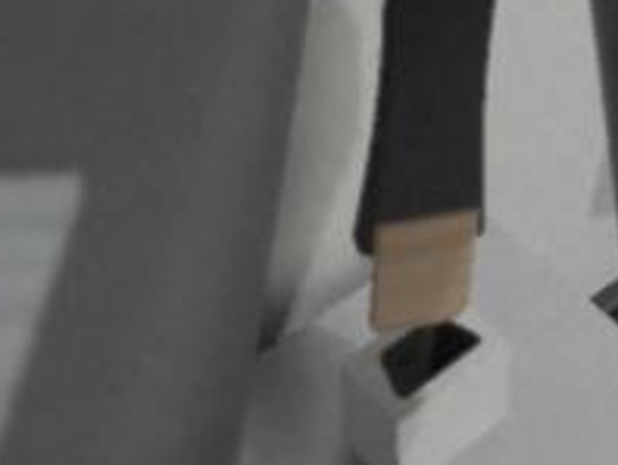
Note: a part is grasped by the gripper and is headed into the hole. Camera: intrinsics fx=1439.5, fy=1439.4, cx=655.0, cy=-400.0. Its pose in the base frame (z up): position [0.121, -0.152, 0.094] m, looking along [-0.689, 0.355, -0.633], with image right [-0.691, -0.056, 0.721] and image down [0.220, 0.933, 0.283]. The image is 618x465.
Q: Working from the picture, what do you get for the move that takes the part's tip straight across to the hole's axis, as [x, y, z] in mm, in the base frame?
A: [-0.1, 0.0, 1.7]

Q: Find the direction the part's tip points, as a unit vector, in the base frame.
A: [0.12, 0.99, 0.03]

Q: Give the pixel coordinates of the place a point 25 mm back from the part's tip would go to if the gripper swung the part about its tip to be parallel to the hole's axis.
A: (411, 69)

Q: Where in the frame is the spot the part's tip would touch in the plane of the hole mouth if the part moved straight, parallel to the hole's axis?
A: (412, 340)

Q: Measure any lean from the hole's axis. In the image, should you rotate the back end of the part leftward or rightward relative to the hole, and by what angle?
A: Leftward, 4.4°

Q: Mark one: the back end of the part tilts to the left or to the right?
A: right

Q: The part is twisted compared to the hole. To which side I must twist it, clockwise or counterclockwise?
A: Counterclockwise

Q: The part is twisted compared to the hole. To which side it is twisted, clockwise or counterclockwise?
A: Clockwise

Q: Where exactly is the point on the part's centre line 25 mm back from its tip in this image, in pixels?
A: (435, 50)

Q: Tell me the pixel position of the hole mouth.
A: (425, 351)

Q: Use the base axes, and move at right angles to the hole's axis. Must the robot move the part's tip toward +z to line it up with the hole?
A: yes

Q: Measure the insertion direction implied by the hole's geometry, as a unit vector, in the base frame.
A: [0.00, 1.00, 0.00]

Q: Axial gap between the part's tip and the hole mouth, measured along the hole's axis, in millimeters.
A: 3.6 mm

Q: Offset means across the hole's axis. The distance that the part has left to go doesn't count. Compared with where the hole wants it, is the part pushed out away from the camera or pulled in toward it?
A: Pushed out

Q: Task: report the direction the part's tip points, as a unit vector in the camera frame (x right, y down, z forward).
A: [-0.12, 0.96, 0.25]

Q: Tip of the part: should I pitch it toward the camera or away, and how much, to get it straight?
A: Away, 5.5°

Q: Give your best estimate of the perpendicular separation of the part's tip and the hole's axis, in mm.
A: 1.7 mm
